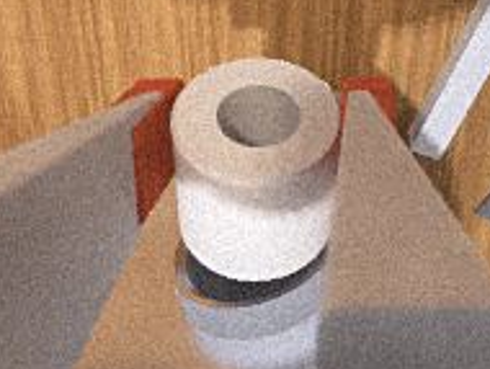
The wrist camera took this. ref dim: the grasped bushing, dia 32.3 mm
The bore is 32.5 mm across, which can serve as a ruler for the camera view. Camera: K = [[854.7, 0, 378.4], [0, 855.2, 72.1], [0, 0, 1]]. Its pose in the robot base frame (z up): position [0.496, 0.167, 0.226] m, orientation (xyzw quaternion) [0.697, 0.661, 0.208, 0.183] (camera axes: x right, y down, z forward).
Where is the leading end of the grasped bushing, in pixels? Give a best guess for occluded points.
(257, 214)
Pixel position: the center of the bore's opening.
(254, 239)
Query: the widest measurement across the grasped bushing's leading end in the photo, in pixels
153 px
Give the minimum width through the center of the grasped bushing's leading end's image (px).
125 px
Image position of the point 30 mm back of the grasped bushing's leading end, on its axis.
(258, 120)
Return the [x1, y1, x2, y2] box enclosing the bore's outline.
[183, 191, 324, 294]
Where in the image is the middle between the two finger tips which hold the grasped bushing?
(265, 116)
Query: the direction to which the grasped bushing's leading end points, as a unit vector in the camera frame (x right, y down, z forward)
[-0.11, 0.70, 0.70]
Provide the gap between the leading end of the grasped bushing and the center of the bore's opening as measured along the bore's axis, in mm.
10.2 mm
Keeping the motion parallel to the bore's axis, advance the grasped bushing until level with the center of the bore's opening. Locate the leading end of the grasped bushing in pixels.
(269, 248)
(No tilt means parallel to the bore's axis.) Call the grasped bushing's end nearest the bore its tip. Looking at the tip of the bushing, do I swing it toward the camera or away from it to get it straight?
Toward
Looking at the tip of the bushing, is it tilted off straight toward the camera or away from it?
Away
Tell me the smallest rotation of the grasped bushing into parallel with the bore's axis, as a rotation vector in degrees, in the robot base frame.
[2, -13, 16]
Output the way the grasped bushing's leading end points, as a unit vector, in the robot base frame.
[0.96, -0.14, -0.23]
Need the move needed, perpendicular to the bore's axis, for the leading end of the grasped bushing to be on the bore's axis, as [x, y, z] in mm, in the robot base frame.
[0.5, -3.6, -3.9]
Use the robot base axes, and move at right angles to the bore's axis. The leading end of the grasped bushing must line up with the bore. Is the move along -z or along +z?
-z
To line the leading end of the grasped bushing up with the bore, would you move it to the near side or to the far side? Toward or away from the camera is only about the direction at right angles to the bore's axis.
Far side
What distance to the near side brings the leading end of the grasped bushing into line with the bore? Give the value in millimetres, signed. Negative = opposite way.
-4.8
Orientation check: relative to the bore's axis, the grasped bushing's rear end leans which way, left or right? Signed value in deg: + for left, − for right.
-11
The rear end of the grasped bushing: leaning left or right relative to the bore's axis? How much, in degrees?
Right, 11 degrees
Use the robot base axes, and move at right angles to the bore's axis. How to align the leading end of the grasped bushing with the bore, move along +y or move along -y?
-y
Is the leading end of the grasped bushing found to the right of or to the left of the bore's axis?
Right
